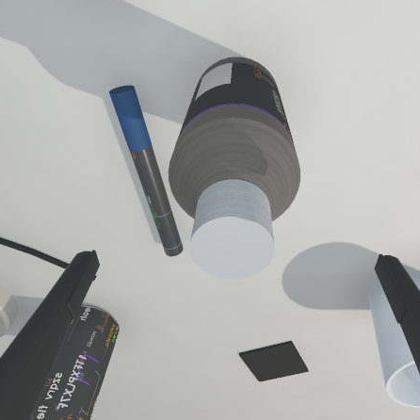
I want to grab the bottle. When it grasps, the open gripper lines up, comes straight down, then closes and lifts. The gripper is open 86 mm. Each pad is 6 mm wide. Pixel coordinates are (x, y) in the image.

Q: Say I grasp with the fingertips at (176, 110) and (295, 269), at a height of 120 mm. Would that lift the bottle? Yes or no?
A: Yes
